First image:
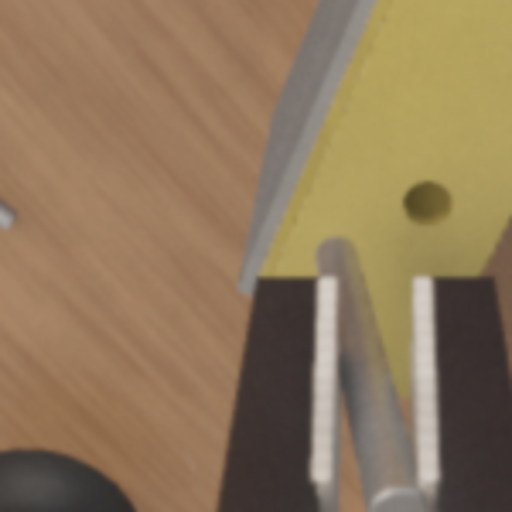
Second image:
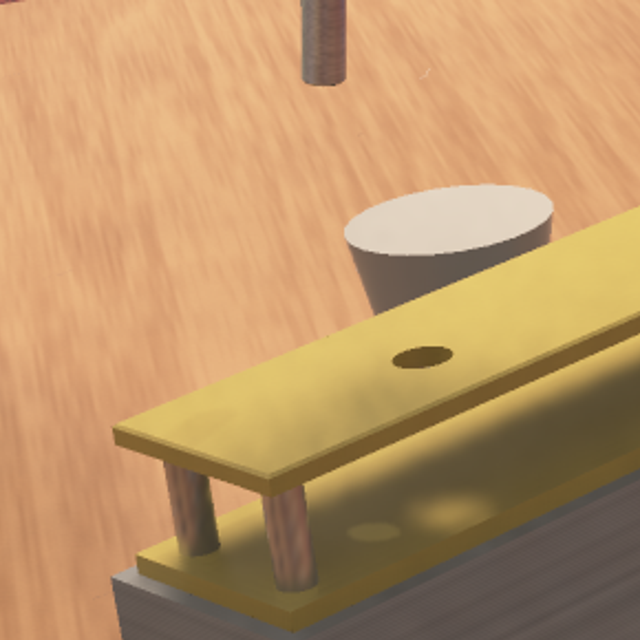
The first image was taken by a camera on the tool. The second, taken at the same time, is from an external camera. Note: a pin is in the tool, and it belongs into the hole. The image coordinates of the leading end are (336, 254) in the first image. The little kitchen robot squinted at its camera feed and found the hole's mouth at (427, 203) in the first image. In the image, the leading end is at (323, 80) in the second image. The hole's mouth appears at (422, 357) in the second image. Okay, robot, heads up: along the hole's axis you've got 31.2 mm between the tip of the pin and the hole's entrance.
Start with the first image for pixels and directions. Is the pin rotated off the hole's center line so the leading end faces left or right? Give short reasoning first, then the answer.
Leading end at (336, 254)
30 mm back along its center line: (366, 382)
If it were straight, that would be at (328, 395)
The difference has a component of 39.2 px right
At about 9.91 px/mm, that's 39.2 / 9.91 = 4.0 mm
Its tail end leans asin(4.0 / 30) = 8° that way, so its leading end points left
Answer: left
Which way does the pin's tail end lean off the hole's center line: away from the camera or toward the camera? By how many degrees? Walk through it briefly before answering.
Leading end at (336, 254)
30 mm back along its center line: (366, 382)
If it were straight, that would be at (328, 395)
The difference has a component of 10.7 px toward the camera
At about 8.17 px/mm, that's 10.7 / 8.17 = 1.3 mm
Its tail end leans asin(1.3 / 30) = 2° that way, so its leading end points away from the camera
Answer: toward, 2 degrees
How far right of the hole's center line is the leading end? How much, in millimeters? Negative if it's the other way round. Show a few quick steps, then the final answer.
Leading end at (336, 254), hole at (427, 203)
Gap along the axis ≈ 31.2 mm
Pushed straight in, it lands at (342, 153)
Its miss has a component of 84.6 px left
Scale that way ≈ 6.85 px/mm
Offset = 84.6 / 6.85 = 12.4 mm
Answer: -12.4
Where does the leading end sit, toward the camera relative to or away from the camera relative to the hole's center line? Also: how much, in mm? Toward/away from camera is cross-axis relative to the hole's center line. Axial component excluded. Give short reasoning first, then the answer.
The first image: leading end at (336, 254), hole at (427, 203)
The second image: leading end at (323, 80), hole at (422, 357)
Let g be the gap along the axis, d the offset away from the first image's camera, and s the offset to the right in the first image
s ≈ -12.4 mm
In the first image it looks 5.2 mm out along the axis: 0.44 g + 0.9 d + 0.07 s = 5.2
In the second image it looks 33.8 mm out along the axis: 0.94 g - 0.3 d - 0.16 s = 33.8
Solving: g = 31.1 mm, d = -8.5 mm
Answer: toward, 8.5 mm
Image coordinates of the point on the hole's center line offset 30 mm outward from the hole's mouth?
(436, 307)
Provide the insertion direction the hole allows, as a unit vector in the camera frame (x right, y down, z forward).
[0.00, -0.53, 0.84]
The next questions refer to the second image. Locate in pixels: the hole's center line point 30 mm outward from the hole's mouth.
(388, 112)
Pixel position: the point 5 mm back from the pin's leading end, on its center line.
(323, 39)
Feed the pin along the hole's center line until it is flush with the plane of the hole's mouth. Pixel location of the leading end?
(360, 328)
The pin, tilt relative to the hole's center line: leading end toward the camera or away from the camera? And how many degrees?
away, 1 degree
